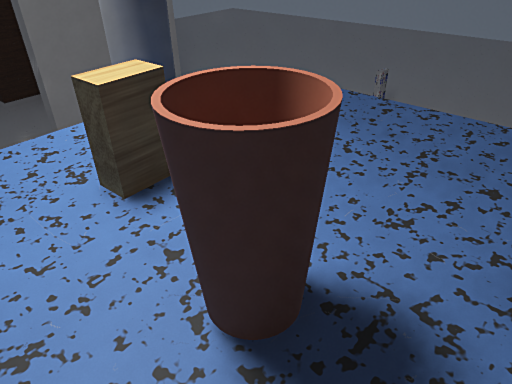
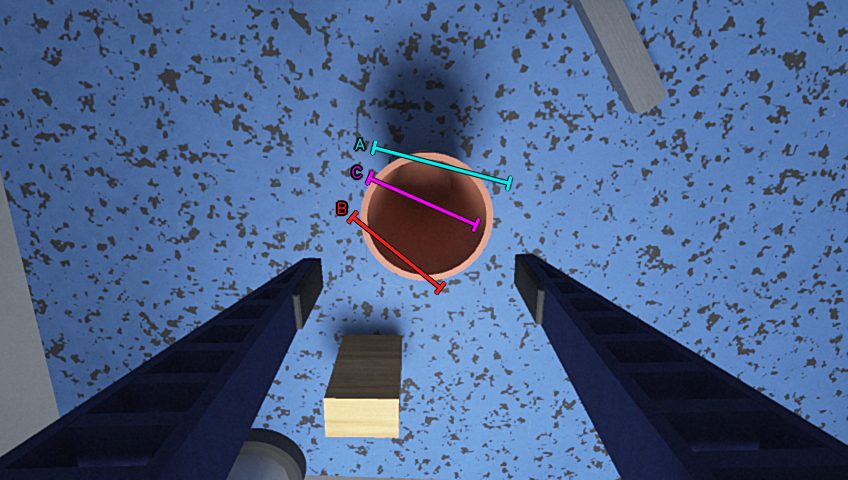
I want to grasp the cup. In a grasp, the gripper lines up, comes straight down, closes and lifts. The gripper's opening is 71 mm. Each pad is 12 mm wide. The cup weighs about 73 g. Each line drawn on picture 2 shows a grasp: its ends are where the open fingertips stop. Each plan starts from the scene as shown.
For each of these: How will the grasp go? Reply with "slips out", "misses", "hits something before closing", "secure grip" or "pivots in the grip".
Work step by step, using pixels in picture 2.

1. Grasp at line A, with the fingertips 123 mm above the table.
Open fingertips: [374, 147] and [509, 183]
Way in: clear.
Between the pads: nothing. They close 8 mm short of it.
Answer: misses

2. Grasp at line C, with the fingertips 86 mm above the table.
Open fingertips: [369, 178] and [476, 225]
Way in: a finger hits the cup at [481, 243].
Answer: hits something before closing
